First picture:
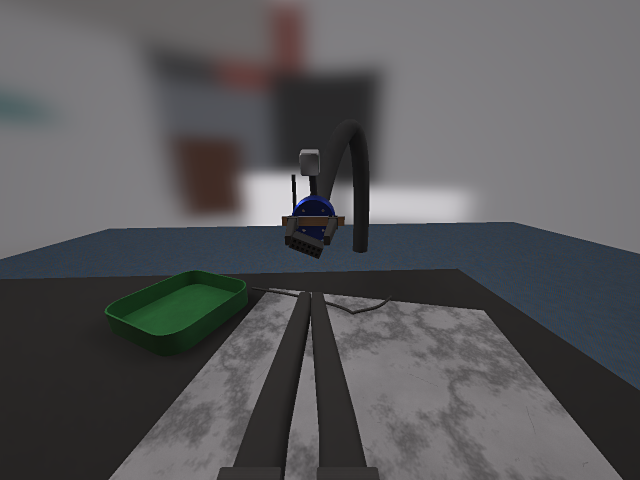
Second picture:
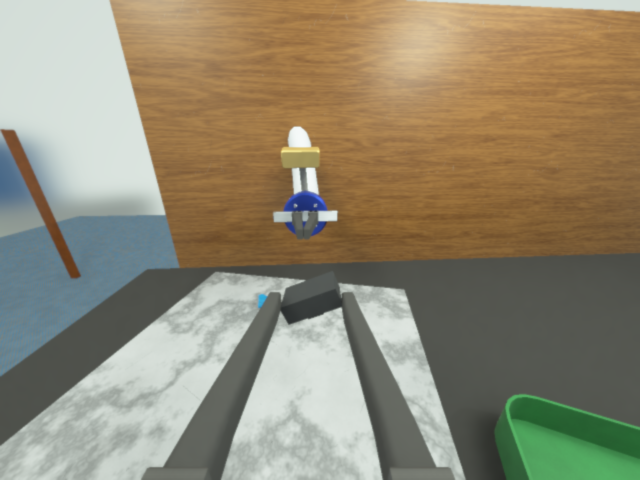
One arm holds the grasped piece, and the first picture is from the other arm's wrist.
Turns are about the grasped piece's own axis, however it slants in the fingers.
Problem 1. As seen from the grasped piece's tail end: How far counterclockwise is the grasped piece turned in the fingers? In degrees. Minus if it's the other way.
23
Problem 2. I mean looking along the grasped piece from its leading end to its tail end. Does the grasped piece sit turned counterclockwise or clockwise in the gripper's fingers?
Clockwise
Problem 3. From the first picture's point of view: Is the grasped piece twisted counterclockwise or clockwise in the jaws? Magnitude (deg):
Clockwise, 23°
